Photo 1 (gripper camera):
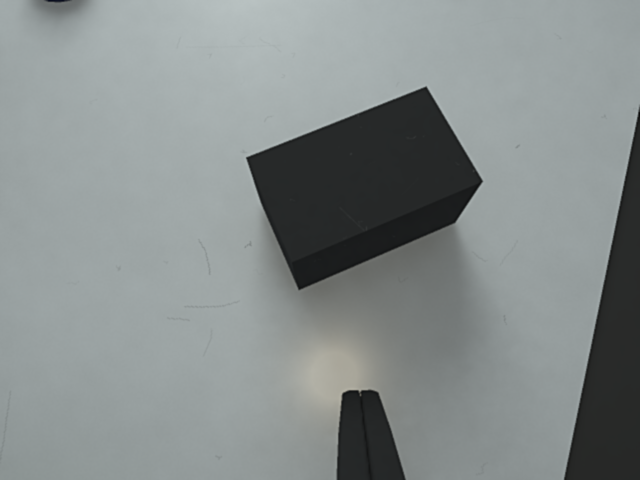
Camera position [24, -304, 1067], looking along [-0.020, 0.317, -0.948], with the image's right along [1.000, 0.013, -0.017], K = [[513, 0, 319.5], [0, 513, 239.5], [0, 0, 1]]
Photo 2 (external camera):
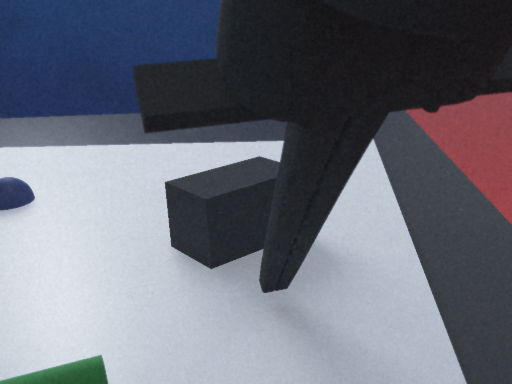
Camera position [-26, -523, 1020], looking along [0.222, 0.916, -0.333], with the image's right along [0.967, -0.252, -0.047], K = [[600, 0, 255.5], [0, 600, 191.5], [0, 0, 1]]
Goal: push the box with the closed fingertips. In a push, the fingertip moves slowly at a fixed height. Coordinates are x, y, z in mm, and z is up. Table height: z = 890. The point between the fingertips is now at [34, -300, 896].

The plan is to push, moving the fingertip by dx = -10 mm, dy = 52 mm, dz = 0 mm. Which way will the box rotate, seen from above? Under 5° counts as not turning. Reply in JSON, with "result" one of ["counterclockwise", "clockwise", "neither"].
{"result": "clockwise"}
